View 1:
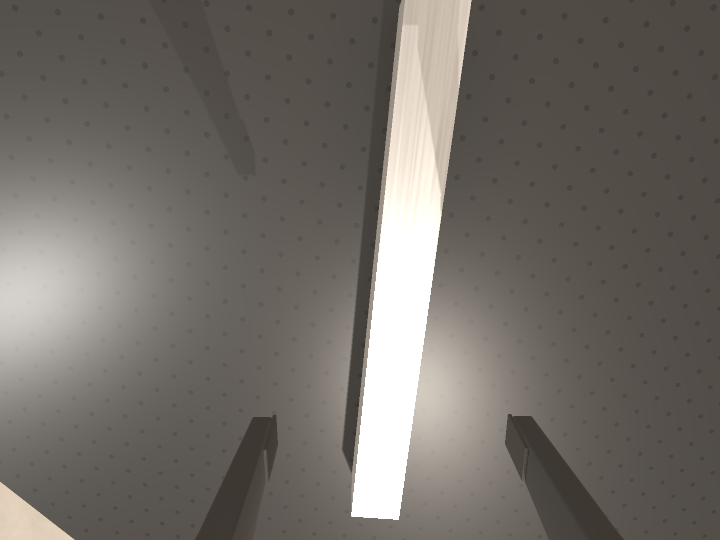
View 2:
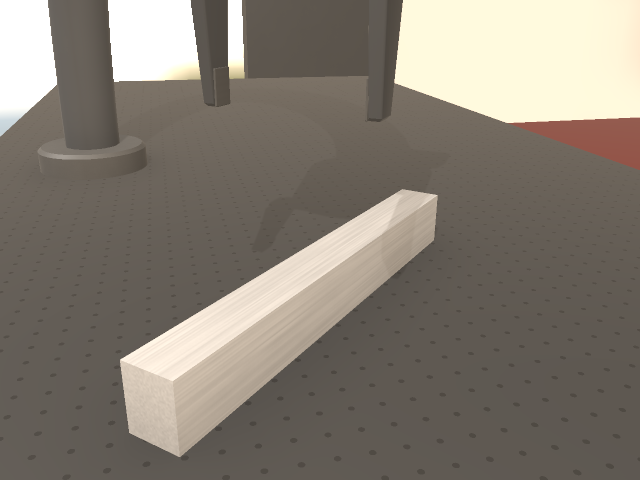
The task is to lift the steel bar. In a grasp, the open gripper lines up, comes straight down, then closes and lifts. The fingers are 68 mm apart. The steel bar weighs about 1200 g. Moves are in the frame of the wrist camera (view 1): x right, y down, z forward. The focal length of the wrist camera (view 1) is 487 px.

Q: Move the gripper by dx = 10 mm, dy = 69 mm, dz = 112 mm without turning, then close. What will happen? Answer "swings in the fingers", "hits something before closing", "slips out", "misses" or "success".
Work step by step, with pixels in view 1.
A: Open fingertips: (332, 490) and (461, 490)
Their height above the table: 10 mm
Way in: clear.
The fingers overlap it by 19 mm from their tips.
Width at the pads: 23 mm
Once gripped, the pads press on it head-on.
Weight: about 1200 g
Center of mass: (399, 286), 114 mm horizontally from the middle of where it's gripped
That's more twist than the pads can resist.
Answer: swings in the fingers

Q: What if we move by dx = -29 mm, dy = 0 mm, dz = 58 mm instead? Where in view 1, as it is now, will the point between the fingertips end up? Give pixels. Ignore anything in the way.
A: (314, 383)

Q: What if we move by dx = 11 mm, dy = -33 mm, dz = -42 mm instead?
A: (457, 338)
